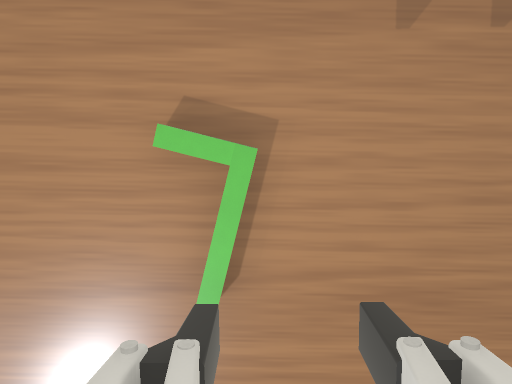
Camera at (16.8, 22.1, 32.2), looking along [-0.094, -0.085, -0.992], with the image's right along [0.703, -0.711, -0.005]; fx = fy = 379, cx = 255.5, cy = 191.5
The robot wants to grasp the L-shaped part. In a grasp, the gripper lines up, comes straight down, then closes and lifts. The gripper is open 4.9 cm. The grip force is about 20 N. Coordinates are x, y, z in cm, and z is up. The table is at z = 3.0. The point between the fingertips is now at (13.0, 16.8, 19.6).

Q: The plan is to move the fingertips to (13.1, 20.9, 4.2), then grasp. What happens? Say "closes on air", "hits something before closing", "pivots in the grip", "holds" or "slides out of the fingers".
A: holds
